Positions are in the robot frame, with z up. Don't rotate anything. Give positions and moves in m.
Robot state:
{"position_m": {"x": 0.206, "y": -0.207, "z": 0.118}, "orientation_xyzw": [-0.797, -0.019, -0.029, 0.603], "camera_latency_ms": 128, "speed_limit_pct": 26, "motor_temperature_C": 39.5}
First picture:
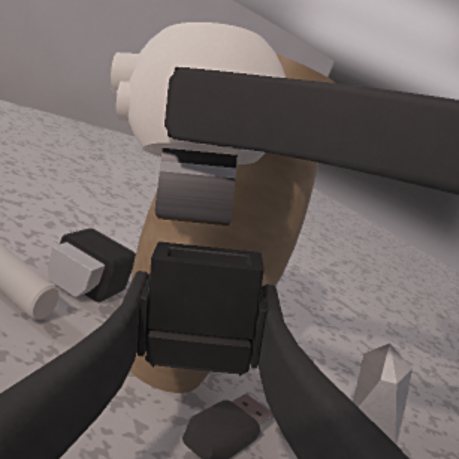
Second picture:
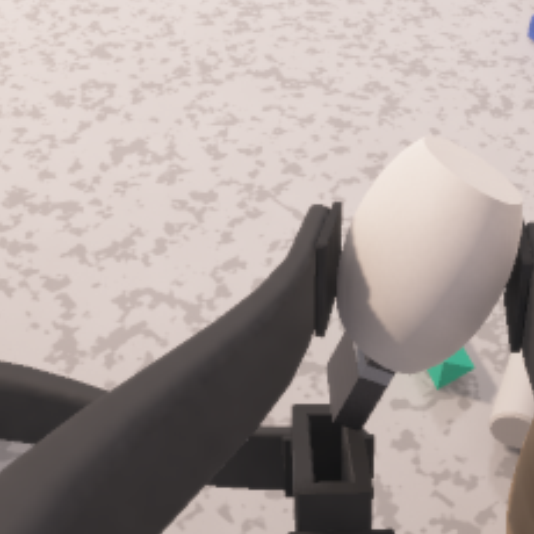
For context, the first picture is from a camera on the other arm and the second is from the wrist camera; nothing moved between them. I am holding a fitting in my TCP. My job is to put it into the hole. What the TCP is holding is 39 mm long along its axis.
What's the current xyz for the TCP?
{"x": 0.206, "y": -0.207, "z": 0.118}
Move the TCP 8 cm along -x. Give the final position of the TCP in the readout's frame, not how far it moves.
{"x": 0.126, "y": -0.207, "z": 0.118}
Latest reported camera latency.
128 ms
